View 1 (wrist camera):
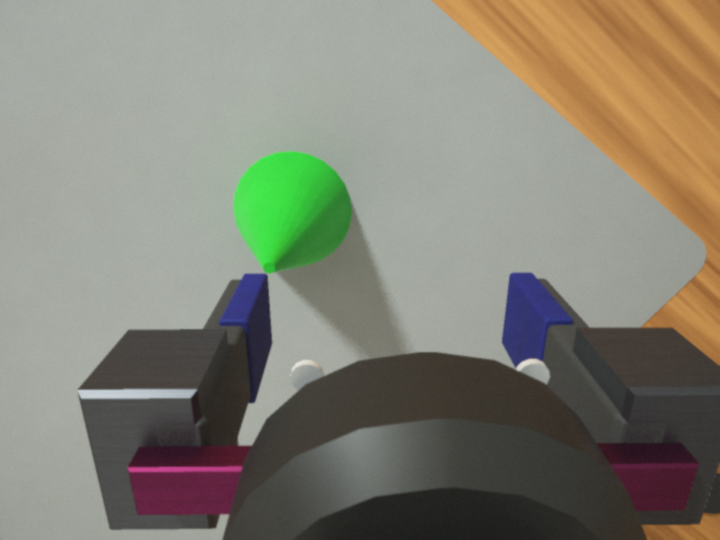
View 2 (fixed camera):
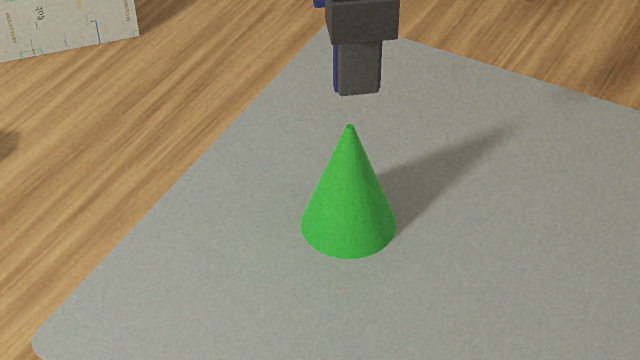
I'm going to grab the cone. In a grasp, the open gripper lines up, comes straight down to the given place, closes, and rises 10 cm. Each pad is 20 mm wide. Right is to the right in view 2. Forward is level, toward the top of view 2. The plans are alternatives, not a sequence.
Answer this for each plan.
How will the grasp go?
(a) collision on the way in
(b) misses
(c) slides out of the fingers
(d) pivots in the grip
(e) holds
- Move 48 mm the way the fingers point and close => a
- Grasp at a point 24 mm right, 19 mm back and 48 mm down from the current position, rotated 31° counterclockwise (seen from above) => b
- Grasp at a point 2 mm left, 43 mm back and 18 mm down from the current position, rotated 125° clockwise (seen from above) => b
